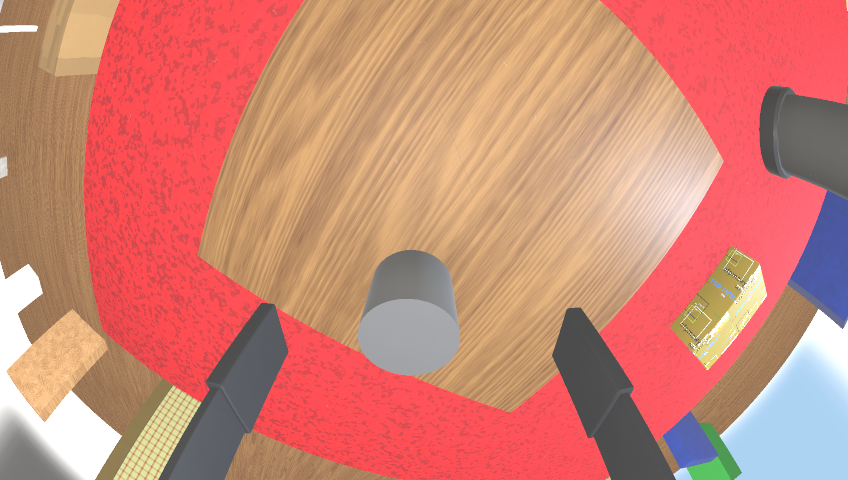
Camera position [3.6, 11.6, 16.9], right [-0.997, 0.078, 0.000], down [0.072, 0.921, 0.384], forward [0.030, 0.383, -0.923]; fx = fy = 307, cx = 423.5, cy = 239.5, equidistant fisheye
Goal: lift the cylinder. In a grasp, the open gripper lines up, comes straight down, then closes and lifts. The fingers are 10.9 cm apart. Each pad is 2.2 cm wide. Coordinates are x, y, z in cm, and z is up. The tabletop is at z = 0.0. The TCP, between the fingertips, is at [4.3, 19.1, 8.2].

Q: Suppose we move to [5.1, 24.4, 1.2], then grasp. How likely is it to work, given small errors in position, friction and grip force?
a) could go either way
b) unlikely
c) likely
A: a
